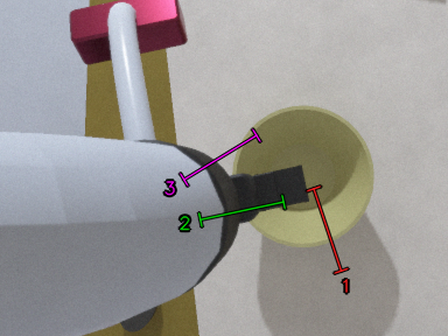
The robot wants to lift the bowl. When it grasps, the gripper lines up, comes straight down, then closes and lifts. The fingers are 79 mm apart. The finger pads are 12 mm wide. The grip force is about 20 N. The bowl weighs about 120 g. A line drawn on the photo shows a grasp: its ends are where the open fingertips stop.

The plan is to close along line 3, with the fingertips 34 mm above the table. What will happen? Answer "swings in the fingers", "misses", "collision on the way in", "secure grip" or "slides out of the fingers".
collision on the way in
